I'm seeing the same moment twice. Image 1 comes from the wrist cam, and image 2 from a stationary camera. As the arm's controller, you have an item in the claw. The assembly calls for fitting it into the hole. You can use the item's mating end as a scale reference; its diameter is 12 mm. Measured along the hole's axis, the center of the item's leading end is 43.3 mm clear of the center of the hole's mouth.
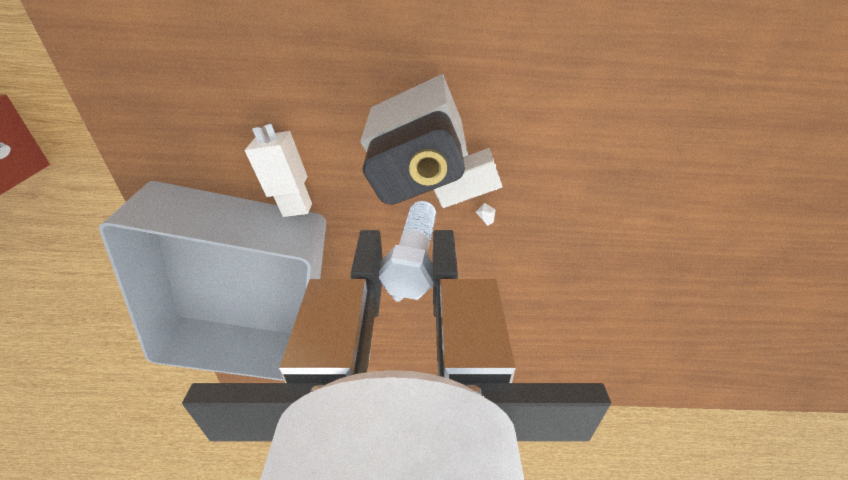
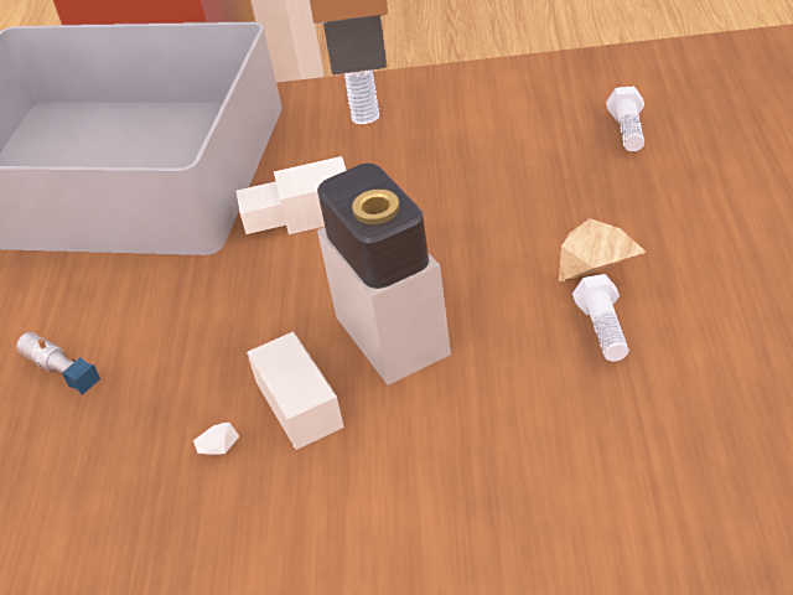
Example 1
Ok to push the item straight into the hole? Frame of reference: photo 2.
No. Tilt the item's rear end 8 deg toward the viewer, pivoting on its tip. Shift the item 1.9 mm to the left and 2.4 mm toward the viewer. Then push it straight in.
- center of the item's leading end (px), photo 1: [423, 211]
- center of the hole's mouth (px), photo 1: [428, 168]
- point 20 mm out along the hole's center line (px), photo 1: [428, 188]
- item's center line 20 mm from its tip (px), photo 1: [415, 239]
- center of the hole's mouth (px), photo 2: [375, 203]
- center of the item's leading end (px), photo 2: [365, 117]
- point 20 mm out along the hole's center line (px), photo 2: [369, 167]
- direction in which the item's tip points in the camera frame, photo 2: [0.12, 0.81, 0.57]
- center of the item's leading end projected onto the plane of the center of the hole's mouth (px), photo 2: [379, 199]
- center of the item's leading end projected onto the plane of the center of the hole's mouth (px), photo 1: [423, 165]
